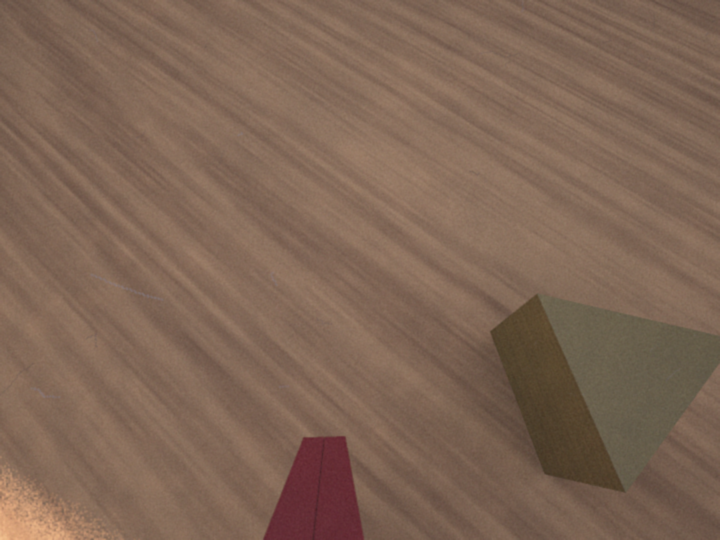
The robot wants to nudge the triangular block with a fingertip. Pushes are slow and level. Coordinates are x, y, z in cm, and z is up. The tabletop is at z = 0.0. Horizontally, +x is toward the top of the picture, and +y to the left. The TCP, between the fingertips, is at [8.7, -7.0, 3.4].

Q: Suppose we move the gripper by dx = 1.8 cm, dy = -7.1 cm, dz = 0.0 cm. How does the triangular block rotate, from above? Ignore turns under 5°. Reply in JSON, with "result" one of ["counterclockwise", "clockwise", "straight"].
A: {"result": "straight"}
